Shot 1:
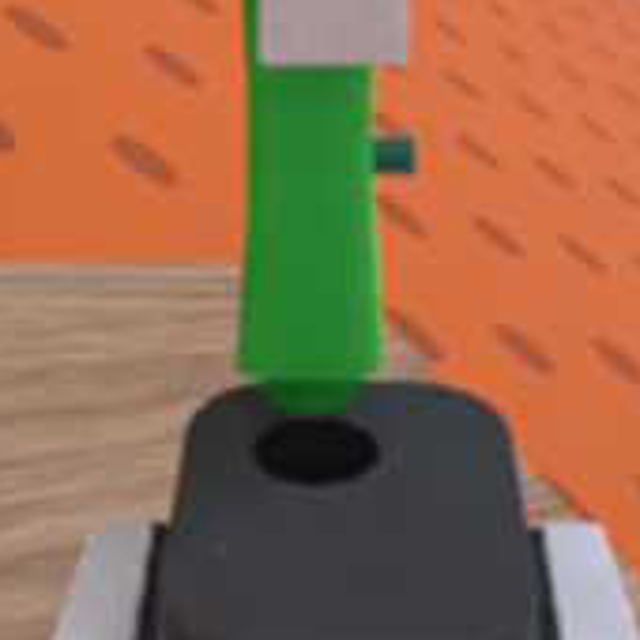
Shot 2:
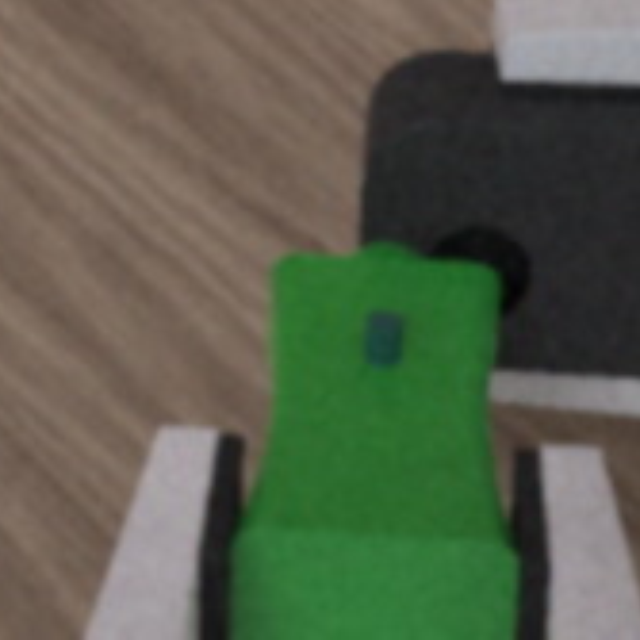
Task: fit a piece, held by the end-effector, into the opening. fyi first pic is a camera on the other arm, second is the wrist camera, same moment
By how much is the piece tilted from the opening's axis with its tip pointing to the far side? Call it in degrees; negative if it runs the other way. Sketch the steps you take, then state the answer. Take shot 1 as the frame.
If it were straight, the piece would be seen about 61° from end-on
It's seen about 61° from end-on
Its back end leans 61 - 61 = 0°
So: 0
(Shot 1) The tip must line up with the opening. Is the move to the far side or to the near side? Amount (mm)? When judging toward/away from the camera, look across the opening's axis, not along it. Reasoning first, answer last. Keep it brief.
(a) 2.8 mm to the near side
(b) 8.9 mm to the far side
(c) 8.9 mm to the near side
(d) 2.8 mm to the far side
Shot 1: tip at [310, 391], opening at [316, 450]
Shot 2: tip at [384, 275], opening at [478, 274]
Let g be the gap along the axis, d the offset away from shot 1's camera, and s the offset to the right in shot 1
s ≈ -0.4 mm
In shot 1 it looks 4.6 mm out along the axis: 0.86 g + 0.5 d = 4.6
In shot 2 it looks -8.9 mm across the axis (right is positive): -1.0 d + 0.09 s = -8.9
Solving: g = 0.2 mm, d = 8.9 mm
So: c
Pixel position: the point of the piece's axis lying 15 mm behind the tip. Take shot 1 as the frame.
[311, 222]
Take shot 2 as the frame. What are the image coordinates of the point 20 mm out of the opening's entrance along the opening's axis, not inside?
[485, 401]
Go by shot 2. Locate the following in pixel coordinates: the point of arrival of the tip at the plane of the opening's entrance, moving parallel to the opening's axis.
[384, 274]
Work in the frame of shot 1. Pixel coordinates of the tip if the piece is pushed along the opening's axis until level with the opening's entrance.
[310, 393]
